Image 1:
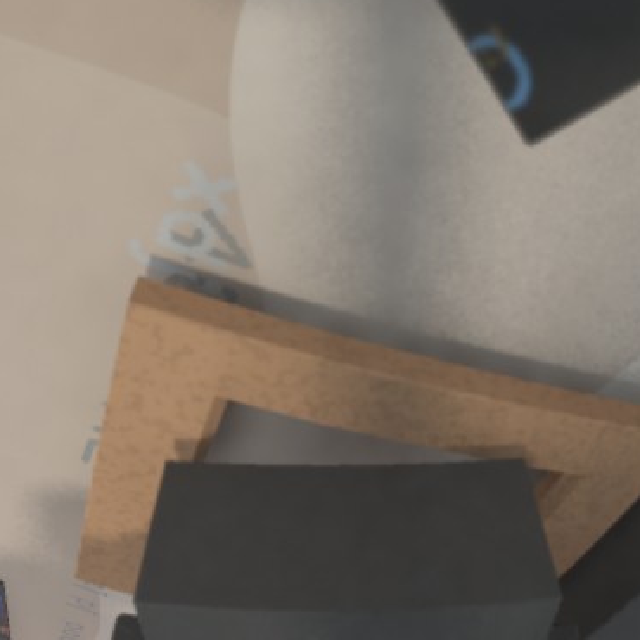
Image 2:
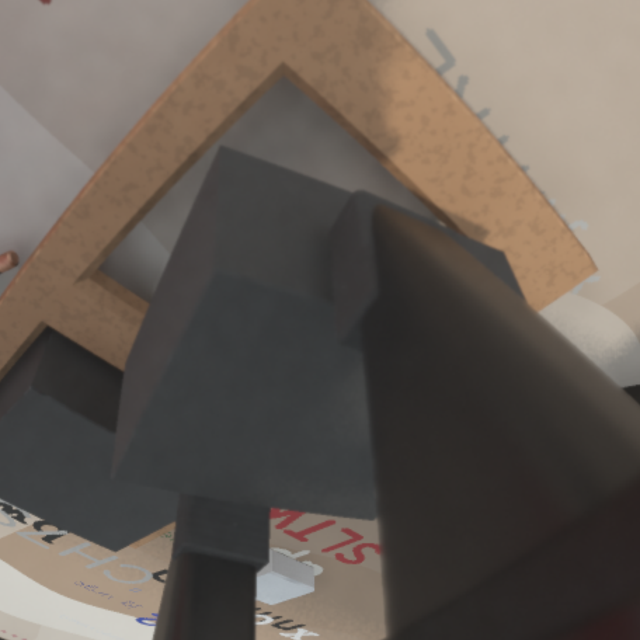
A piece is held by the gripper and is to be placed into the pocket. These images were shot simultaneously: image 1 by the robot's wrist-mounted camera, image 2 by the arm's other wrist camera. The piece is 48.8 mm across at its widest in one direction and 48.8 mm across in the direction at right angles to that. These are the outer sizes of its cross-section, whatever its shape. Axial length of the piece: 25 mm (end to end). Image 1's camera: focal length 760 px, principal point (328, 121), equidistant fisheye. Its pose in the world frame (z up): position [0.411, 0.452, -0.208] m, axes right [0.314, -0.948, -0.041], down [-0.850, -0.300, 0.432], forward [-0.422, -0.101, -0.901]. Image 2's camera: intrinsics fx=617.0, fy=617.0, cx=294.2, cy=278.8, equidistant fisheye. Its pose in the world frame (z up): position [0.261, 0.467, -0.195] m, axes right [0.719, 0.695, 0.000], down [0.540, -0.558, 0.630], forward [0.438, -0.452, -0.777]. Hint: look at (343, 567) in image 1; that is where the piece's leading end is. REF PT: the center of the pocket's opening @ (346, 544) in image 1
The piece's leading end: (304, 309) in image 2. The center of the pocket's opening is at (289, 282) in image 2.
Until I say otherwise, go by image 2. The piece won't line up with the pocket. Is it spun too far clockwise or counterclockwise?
It's spun 19° too far counterclockwise.
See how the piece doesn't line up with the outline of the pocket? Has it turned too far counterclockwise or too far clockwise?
counterclockwise
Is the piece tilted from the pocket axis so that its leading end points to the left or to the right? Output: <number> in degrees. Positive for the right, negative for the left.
-4
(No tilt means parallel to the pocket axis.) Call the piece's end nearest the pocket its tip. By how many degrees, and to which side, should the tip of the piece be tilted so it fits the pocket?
4° to the right
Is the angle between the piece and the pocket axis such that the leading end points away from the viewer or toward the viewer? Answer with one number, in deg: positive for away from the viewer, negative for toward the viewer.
-4
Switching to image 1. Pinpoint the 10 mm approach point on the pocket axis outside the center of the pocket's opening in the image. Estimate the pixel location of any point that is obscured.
(344, 596)
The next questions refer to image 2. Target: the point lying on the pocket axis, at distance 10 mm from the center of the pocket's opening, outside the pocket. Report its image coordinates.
(288, 321)
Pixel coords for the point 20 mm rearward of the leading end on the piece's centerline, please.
(314, 408)
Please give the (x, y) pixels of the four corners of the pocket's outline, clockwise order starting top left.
(283, 79), (495, 279), (293, 415), (85, 285)
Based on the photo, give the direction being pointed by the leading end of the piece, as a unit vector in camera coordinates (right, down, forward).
[-0.07, -0.69, 0.72]
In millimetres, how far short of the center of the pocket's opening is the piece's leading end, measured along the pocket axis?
6 mm
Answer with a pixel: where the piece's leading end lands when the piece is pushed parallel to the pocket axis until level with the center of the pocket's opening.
(303, 286)
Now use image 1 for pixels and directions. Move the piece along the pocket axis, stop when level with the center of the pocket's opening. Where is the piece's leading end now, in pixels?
(344, 536)
